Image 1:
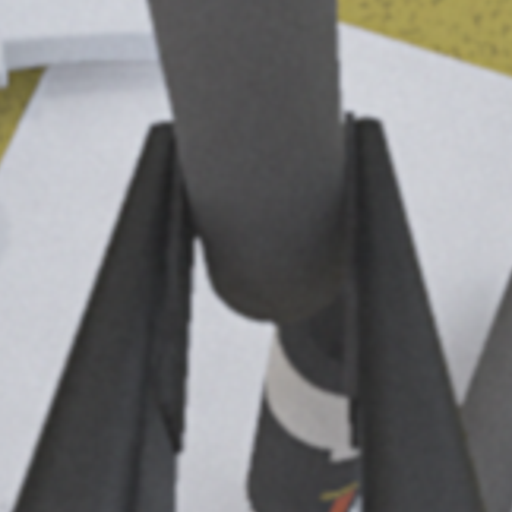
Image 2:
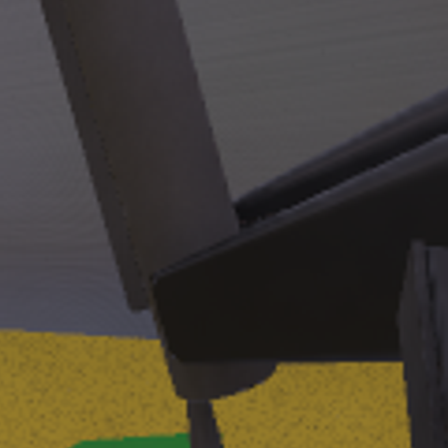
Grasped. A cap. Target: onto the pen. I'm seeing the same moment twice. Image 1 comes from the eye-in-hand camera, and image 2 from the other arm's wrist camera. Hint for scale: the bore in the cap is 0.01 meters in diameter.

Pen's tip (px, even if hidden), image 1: (382, 226)
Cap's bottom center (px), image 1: (277, 259)
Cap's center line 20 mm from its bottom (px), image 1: (261, 140)
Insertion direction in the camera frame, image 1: [-0.13, 0.50, 0.86]
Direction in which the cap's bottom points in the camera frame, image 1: [0.00, 0.59, 0.81]
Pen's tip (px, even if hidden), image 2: (196, 390)
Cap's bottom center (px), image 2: (226, 380)
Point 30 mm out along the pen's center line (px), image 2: (157, 158)
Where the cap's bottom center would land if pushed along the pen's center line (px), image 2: (230, 401)
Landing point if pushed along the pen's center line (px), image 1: (275, 269)
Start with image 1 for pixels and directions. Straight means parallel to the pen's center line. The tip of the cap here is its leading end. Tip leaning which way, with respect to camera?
Toward the camera.
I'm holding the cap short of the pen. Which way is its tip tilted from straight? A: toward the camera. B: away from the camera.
A
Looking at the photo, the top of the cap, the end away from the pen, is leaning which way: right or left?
left
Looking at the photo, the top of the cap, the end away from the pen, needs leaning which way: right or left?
right
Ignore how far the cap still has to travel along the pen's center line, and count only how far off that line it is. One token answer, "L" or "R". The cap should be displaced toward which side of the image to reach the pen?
R
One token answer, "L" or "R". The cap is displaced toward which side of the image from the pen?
L
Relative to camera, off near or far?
Near
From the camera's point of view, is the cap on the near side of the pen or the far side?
The near side.
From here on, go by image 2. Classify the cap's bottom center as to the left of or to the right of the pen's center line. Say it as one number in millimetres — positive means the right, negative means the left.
3.9
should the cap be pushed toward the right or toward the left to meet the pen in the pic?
toward the left
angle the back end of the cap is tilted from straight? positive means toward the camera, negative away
+7°
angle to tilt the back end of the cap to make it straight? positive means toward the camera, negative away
-7°
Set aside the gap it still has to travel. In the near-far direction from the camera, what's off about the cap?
It's too near the camera.
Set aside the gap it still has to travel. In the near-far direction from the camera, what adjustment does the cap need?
Move it farther from the camera.
